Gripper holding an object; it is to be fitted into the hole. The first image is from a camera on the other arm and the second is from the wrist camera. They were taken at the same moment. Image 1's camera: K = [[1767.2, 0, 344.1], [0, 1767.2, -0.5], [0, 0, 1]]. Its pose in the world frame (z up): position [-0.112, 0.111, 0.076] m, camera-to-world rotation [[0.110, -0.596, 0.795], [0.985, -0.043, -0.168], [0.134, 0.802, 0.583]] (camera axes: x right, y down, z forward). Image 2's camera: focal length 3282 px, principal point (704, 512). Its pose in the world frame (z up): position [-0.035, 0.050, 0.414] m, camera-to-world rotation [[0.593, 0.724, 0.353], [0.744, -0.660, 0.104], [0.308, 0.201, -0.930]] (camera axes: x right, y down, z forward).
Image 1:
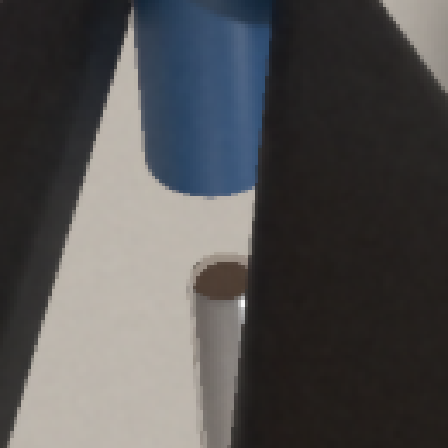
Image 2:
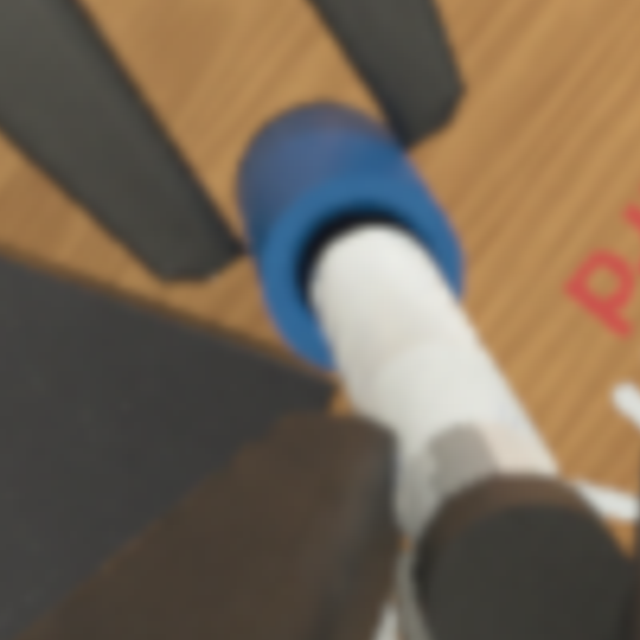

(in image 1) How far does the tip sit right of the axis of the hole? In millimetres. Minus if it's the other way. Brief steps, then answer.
Tip at (224, 276), hole at (214, 151)
Gap along the axis ≈ 15.3 mm
Pushed straight in, it lands at (219, 165)
Its miss has a component of 3.9 px right
Scale that way ≈ 9.9 px/mm
Offset = 3.9 / 9.9 = 0.4 mm
So: 0.4

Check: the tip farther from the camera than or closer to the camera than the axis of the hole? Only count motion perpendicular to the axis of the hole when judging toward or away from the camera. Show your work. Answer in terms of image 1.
Image 1: tip at (224, 276), hole at (214, 151)
Image 2: tip at (374, 289), hole at (363, 276)
Let g be the gap along the axis, d the offset away from image 1's camera, and s the offset to the right in image 1
s ≈ 0.4 mm
In image 1 it looks 13.2 mm out along the axis: 0.77 g - 0.64 d = 13.2
In image 2 it looks 1.1 mm out along the axis: 0.21 g + 0.98 d - 0.05 s = 1.1
Solving: g = 15.4 mm, d = -2.1 mm
So: closer
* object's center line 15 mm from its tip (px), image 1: (230, 374)
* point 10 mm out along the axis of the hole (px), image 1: (218, 224)
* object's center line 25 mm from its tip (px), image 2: (417, 374)
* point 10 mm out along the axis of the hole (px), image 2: (377, 305)
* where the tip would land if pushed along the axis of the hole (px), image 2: (354, 245)

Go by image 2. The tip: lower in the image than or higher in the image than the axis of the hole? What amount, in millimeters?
2.2 mm higher

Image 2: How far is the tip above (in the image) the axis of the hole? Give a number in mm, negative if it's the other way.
2.2
